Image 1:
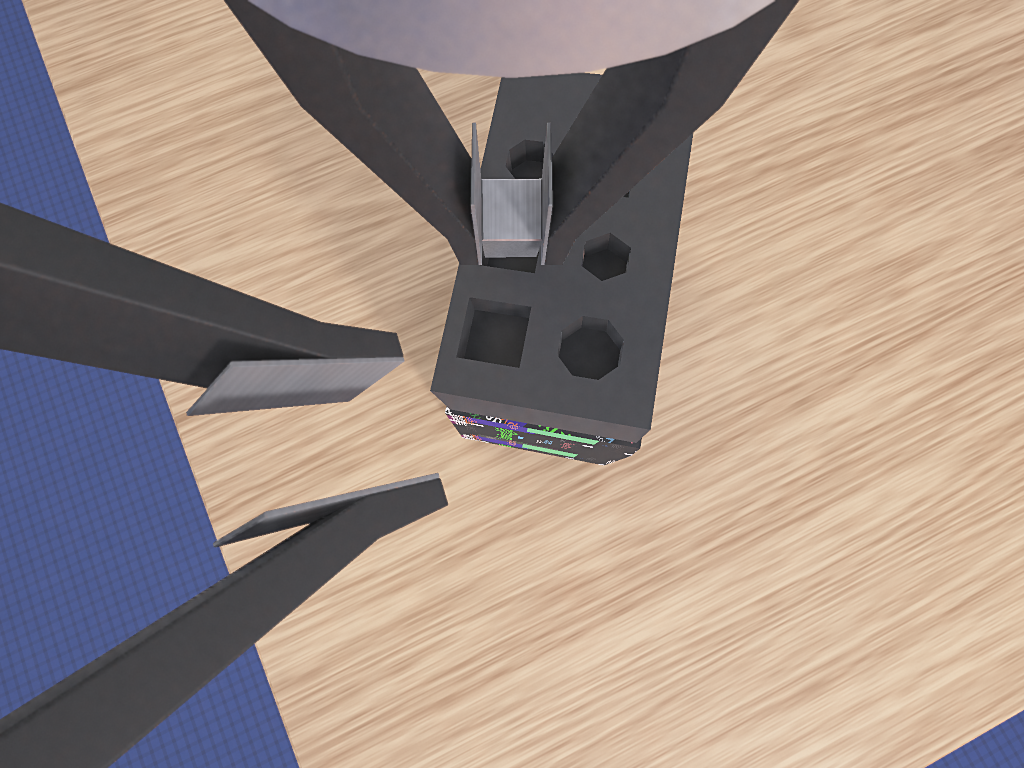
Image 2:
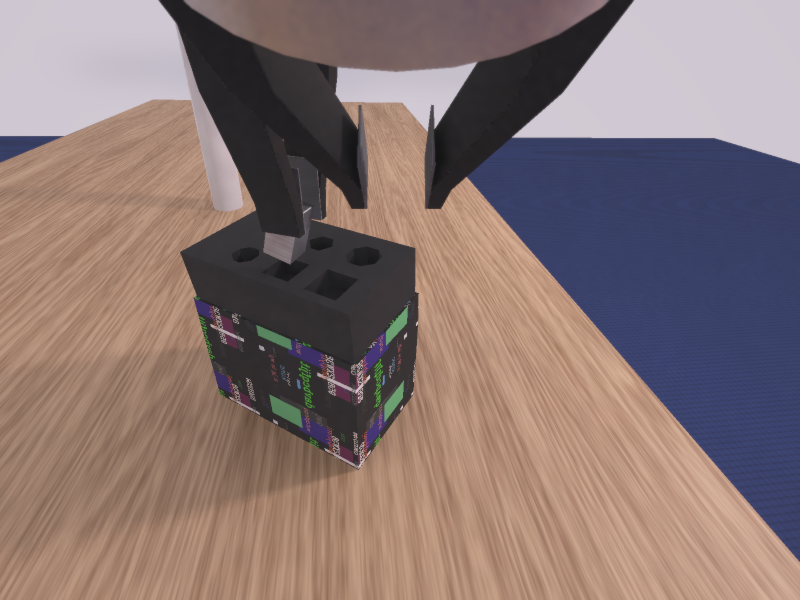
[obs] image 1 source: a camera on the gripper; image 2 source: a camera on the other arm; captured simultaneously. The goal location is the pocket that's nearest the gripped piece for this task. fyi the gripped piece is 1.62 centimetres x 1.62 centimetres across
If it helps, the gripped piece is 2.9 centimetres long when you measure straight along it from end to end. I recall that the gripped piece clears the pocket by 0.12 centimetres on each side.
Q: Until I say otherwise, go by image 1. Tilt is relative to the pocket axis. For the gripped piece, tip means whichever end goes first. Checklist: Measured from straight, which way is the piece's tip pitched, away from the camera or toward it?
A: The tip is pitched 17° away from the camera.
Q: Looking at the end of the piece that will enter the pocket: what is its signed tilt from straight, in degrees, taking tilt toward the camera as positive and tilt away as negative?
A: -17°
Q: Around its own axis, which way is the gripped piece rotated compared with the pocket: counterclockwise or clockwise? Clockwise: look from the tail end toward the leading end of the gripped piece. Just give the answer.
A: Counterclockwise
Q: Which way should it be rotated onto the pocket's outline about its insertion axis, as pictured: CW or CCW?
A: CW
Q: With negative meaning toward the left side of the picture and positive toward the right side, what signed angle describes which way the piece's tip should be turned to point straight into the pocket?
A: +3°
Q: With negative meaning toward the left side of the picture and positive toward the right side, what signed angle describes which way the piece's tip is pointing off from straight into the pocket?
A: -3°
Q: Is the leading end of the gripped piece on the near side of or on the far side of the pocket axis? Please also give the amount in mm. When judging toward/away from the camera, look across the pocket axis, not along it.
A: Near side, 1 mm
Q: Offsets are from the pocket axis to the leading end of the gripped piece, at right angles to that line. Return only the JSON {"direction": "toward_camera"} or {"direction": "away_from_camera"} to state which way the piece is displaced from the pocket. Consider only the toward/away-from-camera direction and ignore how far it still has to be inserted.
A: {"direction": "toward_camera"}
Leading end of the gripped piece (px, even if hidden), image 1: (510, 231)
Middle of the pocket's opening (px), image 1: (512, 243)
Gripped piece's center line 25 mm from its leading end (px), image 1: (511, 213)
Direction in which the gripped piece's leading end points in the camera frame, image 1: [-0.02, -0.06, 1.00]
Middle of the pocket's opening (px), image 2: (286, 268)
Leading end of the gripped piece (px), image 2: (284, 252)
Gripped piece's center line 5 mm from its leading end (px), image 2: (285, 244)
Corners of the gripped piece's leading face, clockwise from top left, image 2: (264, 252), (279, 241), (303, 252), (289, 264)
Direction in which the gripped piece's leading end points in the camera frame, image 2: [-0.28, 0.76, 0.58]
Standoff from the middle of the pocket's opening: 11 mm
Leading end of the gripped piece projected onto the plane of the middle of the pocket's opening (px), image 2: (288, 268)
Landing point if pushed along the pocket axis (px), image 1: (513, 246)
